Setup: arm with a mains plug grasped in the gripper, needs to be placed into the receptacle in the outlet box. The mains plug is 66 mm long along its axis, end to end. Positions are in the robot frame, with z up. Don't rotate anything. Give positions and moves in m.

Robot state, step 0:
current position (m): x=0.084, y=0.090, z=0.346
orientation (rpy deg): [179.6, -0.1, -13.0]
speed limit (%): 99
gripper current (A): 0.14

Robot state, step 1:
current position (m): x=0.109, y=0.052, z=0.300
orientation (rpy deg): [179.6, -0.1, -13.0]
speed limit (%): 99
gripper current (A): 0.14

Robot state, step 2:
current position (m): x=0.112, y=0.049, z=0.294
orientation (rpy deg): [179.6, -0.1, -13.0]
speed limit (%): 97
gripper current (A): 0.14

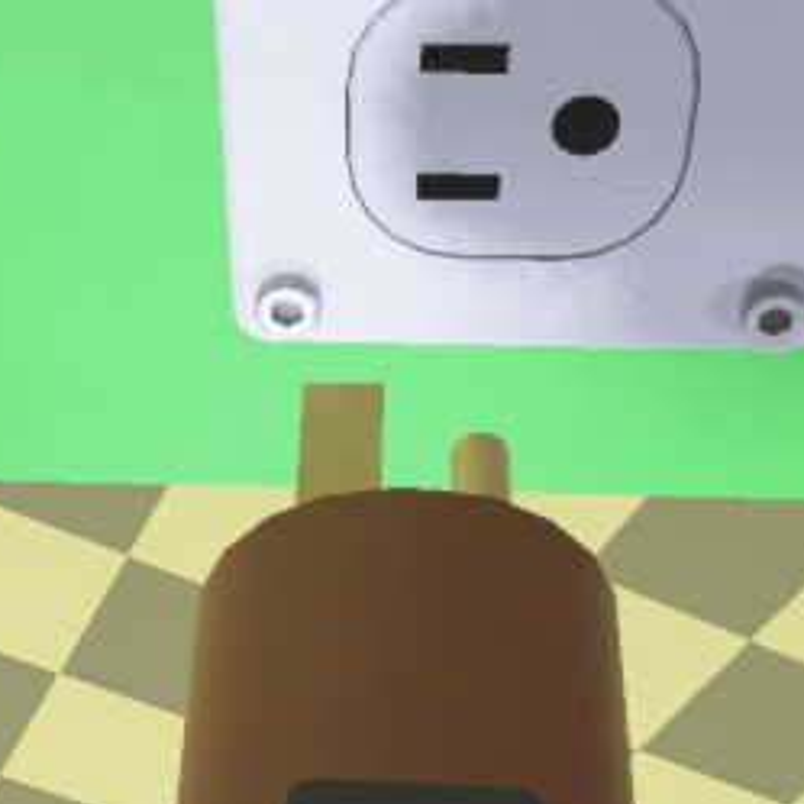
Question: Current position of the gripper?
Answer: x=0.112, y=0.049, z=0.294
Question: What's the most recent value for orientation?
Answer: [179.6, -0.1, -13.0]
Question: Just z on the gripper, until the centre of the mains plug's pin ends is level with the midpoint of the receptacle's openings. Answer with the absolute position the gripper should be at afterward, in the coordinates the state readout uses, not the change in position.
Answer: x=0.112, y=0.049, z=0.260
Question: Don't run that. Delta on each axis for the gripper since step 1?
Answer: x=0.003, y=-0.003, z=-0.006
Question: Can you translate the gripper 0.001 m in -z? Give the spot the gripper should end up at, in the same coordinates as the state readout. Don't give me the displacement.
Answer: x=0.112, y=0.049, z=0.293
